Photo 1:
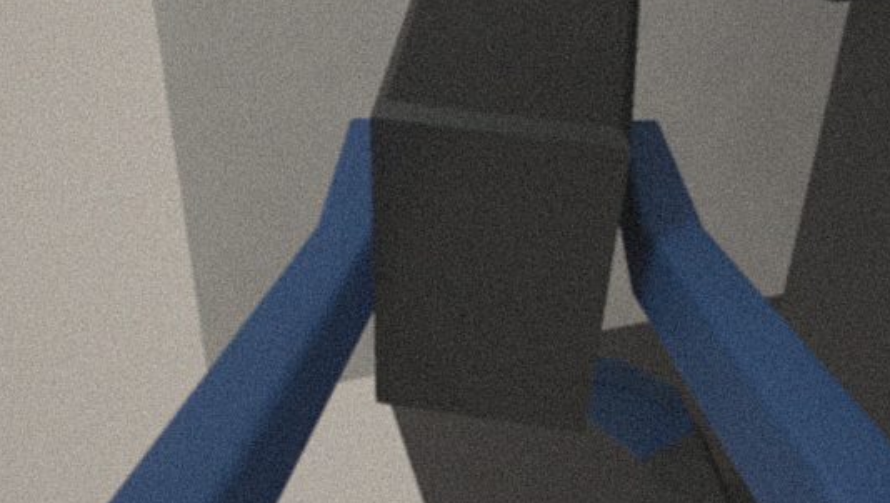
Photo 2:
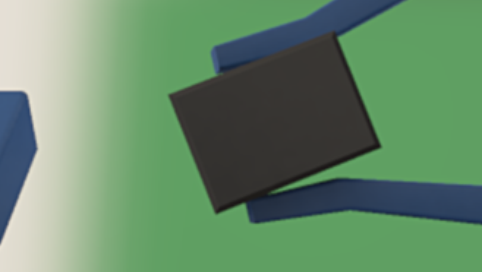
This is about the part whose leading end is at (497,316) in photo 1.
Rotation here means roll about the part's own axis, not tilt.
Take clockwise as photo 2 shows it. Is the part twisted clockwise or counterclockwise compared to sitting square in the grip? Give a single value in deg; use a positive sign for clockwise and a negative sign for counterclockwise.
-9
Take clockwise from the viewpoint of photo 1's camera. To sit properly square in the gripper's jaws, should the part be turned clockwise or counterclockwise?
Counterclockwise
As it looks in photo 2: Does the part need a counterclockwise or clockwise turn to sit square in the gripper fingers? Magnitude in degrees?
Clockwise, 9°
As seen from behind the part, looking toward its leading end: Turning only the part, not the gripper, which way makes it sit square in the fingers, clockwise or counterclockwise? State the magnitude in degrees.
Counterclockwise, 9°
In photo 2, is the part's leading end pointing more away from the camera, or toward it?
Toward
